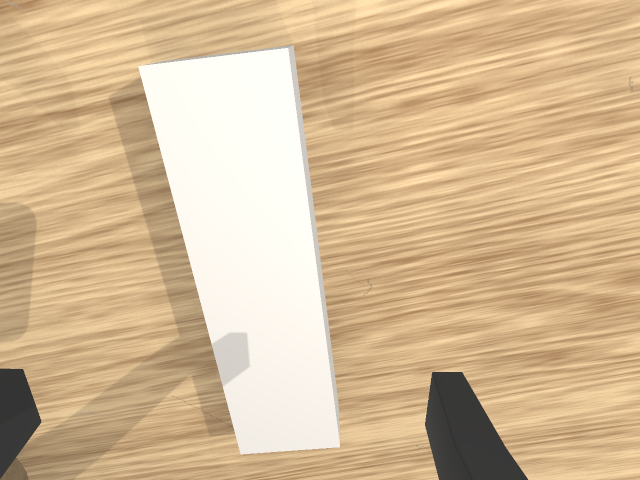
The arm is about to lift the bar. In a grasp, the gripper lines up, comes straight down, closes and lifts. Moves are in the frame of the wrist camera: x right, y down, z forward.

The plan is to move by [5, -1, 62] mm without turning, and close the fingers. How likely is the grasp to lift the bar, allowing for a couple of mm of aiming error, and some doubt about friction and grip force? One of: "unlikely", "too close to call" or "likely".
unlikely

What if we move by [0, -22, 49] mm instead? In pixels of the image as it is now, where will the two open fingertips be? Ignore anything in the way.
[138, 264] and [388, 265]
